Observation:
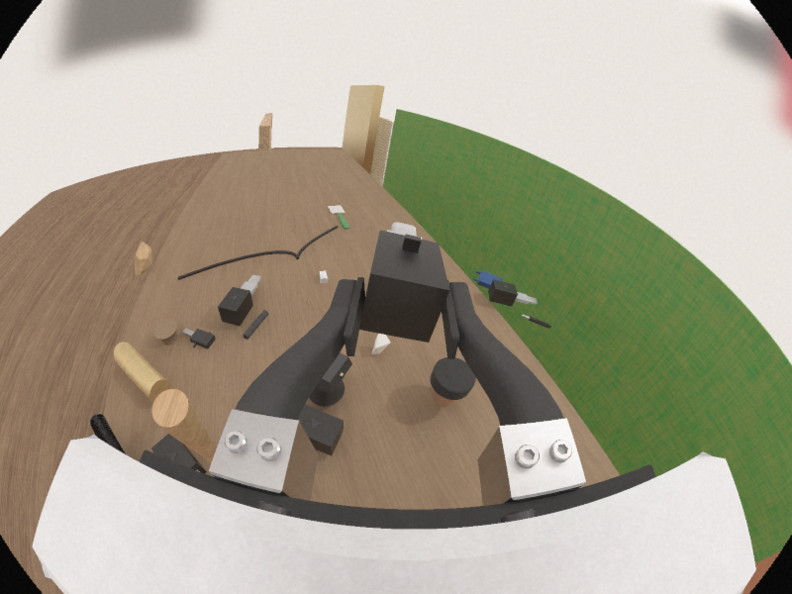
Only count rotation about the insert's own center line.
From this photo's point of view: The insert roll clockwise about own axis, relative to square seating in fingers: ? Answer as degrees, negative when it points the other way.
12.3
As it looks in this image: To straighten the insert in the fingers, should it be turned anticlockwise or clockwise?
Anticlockwise
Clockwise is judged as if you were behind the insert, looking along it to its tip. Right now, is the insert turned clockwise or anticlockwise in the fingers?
Clockwise
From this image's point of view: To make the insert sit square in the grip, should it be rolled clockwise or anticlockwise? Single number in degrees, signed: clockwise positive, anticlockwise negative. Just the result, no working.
-12.3
